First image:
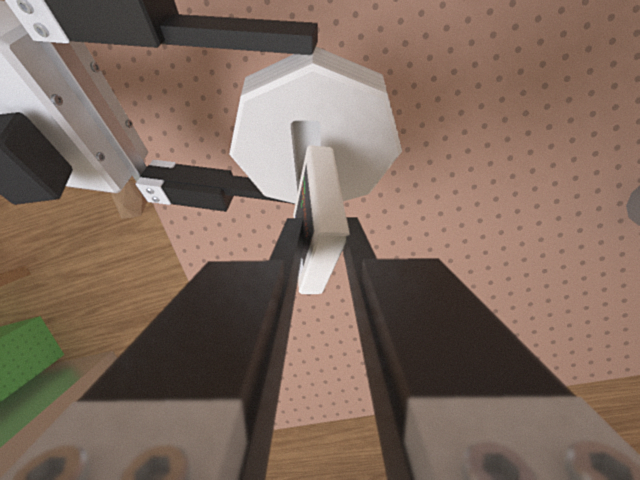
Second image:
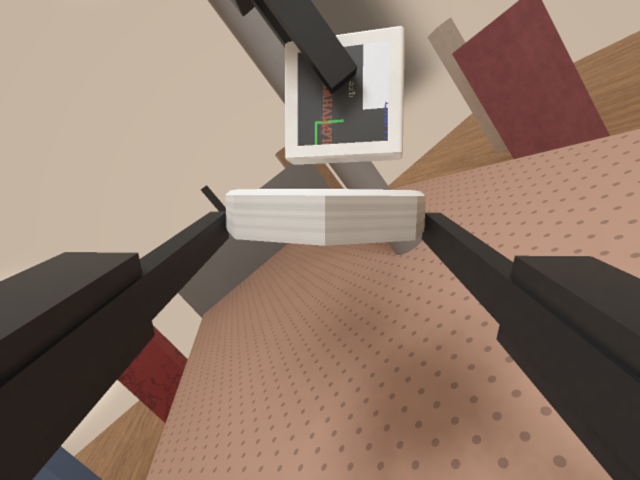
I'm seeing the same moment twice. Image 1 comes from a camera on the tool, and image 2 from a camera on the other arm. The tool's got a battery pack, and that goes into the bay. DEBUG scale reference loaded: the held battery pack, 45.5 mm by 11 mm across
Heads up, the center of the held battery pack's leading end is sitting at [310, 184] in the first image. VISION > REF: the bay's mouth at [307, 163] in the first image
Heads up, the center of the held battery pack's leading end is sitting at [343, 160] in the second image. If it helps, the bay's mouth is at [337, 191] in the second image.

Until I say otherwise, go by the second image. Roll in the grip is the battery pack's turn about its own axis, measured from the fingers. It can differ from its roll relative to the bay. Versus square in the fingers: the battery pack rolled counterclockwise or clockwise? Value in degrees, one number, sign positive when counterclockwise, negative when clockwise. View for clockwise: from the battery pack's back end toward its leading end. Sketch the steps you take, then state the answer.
Across its leading end, its midline runs from [290, 162] to [400, 157]
Square in the fingers, that would run from [287, 160] to [398, 160]
So it's rolled about 12° clockwise
So: -12

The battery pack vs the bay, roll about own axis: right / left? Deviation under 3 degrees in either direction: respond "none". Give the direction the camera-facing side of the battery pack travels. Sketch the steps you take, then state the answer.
Across its leading end, its midline runs from [290, 162] to [400, 157]
Matched to the bay, that would run from [287, 160] to [398, 160]
So it's rolled about 12° left
So: Left

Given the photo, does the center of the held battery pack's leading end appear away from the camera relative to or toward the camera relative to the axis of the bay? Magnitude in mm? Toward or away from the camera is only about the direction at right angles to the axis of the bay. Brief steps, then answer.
The second image: leading end at [343, 160], bay at [337, 191]
The first image: leading end at [310, 184], bay at [307, 163]
Let g be the gap along the axis, d the offset away from the second image's camera, and s the offset to the right in the second image
s ≈ 2.0 mm
In the second image it looks 12.2 mm out along the axis: 1.0 g - 0.02 d = 12.2
In the first image it looks 1.8 mm across the axis (right is positive): 1.0 d + 0.02 s = 1.8
Solving: g = 12.2 mm, d = 1.8 mm
So: Away, 1.8 mm

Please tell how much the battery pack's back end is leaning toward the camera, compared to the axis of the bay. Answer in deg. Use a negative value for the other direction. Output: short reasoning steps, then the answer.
Leading end at [343, 160]
30 mm back along its center line: [343, 82]
If it were straight, that would be at [344, 79]
The difference has a component of 2.8 px away from the camera
At about 0.95 px/mm, that's 2.8 / 0.95 = 2.9 mm
Its back end leans asin(2.9 / 30) = 6° that way, so its leading end points toward the camera
So: -6

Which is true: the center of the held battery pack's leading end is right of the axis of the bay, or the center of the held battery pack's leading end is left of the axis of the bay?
Right

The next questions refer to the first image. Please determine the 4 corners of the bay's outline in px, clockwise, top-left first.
[289, 120], [320, 120], [321, 196], [297, 196]

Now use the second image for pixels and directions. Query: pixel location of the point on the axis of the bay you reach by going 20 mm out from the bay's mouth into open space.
[338, 138]

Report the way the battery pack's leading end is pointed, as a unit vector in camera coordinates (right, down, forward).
[0.00, 1.00, 0.04]

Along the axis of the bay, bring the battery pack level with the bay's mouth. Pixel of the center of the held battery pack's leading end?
[342, 191]

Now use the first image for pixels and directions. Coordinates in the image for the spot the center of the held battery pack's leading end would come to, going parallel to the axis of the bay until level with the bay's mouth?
[311, 166]
